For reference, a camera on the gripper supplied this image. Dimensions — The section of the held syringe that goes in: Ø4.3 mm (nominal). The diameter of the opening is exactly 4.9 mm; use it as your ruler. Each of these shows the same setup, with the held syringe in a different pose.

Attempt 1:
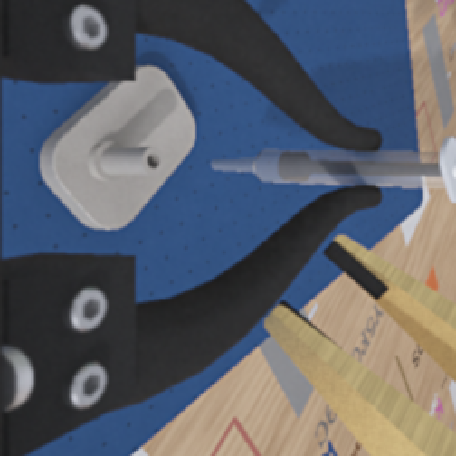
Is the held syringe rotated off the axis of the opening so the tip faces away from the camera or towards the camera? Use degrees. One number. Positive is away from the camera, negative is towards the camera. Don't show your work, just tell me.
+1

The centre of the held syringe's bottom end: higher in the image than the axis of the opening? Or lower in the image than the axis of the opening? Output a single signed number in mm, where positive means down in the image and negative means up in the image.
+1.2

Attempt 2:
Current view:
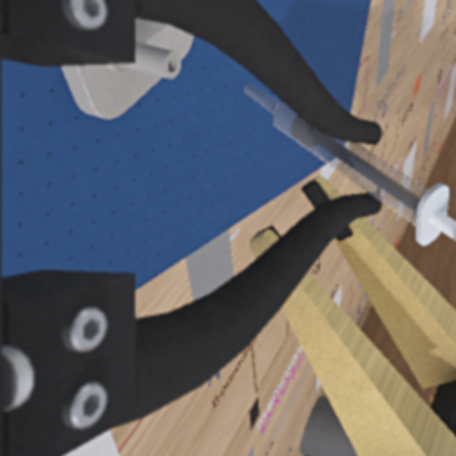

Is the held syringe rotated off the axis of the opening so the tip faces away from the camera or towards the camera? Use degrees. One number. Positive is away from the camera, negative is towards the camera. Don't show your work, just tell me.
+22

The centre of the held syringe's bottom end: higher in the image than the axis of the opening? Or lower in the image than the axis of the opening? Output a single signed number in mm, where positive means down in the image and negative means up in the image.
+1.2

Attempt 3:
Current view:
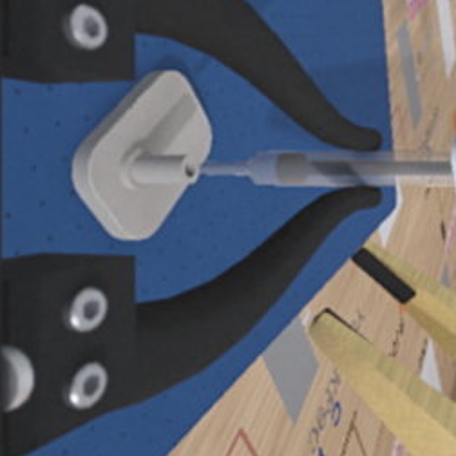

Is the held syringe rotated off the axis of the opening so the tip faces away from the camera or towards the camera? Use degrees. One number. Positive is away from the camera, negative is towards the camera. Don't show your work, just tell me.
0

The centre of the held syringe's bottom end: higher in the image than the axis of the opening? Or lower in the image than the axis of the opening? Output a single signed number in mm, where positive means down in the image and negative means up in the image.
-0.3

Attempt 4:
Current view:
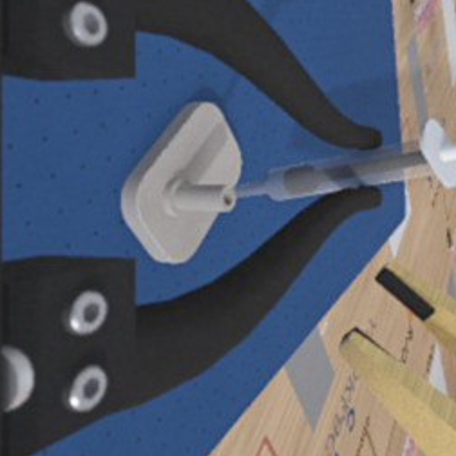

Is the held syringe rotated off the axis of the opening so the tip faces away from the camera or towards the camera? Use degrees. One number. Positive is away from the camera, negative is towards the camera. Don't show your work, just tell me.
+18

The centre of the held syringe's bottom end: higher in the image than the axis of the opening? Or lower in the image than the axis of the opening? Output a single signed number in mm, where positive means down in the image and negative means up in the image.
-1.9

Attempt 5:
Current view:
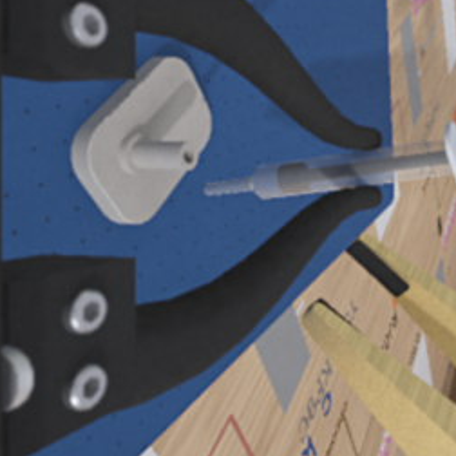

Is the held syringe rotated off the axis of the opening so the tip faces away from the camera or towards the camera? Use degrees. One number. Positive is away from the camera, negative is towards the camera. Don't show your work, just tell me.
+3

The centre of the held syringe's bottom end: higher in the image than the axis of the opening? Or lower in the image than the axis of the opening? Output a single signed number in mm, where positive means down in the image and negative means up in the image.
+10.2
